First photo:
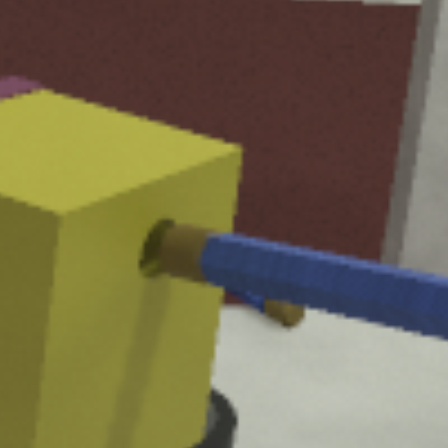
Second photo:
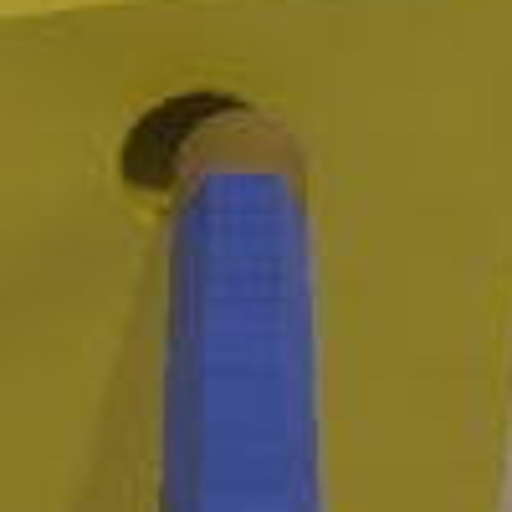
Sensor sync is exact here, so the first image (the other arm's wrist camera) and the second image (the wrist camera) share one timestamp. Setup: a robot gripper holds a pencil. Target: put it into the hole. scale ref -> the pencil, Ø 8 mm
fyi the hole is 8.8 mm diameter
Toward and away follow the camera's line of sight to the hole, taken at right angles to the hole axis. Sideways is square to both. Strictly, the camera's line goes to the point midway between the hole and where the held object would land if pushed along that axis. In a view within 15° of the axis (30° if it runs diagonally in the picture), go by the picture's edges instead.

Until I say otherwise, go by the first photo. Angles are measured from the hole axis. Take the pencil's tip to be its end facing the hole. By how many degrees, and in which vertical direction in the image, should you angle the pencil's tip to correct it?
4° up

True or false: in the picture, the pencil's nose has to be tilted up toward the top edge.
True

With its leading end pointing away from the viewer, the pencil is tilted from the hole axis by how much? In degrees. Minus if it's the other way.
17

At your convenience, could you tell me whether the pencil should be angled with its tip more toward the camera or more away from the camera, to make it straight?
Toward

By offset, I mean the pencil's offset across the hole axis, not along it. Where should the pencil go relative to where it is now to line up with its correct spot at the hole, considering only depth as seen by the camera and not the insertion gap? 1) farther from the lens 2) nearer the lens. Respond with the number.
2

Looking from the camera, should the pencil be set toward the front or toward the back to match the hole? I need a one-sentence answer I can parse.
It should be set toward the front.

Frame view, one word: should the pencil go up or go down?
down

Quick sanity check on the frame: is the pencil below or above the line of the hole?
Above

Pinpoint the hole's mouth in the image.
(158, 250)

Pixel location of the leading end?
(173, 249)

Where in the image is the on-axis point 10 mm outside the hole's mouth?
(216, 270)

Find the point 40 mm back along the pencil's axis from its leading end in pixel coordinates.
(391, 296)

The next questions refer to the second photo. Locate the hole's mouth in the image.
(192, 161)

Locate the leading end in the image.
(239, 166)

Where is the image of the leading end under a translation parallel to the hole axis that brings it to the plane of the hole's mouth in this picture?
(235, 156)

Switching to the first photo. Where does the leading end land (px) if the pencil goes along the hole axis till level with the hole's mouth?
(167, 247)

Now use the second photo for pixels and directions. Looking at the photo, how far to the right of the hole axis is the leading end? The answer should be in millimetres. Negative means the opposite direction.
2.5

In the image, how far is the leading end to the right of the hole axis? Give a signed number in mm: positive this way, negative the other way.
2.5

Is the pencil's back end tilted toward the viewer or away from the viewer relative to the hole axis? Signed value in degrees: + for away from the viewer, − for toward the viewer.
-15
